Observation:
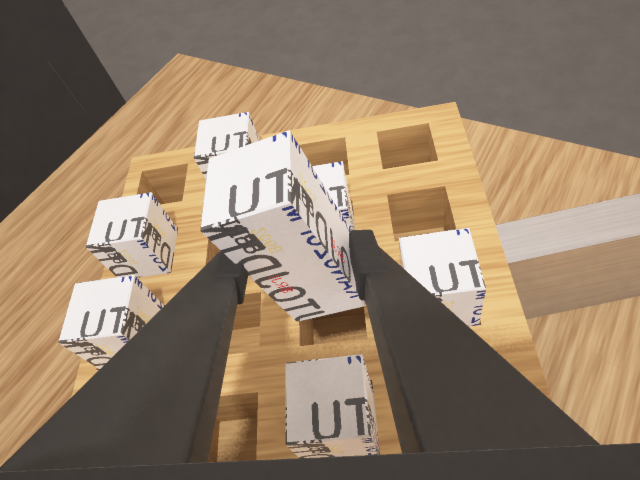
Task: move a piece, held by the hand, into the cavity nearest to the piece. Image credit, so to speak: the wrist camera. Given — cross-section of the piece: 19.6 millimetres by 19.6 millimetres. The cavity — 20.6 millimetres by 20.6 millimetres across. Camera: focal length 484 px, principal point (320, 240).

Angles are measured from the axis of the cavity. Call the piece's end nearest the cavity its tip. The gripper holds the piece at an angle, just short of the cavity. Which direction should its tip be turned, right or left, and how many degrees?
Left, 12 degrees
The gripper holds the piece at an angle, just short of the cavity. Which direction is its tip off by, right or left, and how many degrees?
Right, 12 degrees
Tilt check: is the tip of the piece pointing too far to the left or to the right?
right
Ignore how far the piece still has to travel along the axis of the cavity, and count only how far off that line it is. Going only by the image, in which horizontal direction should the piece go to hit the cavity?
Leftward
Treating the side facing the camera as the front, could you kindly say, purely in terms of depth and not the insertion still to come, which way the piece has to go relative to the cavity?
Toward the back
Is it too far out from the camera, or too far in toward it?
Too far in toward the camera, 3 mm.
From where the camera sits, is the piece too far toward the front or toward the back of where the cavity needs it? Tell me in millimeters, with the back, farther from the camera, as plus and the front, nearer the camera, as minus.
-3 mm
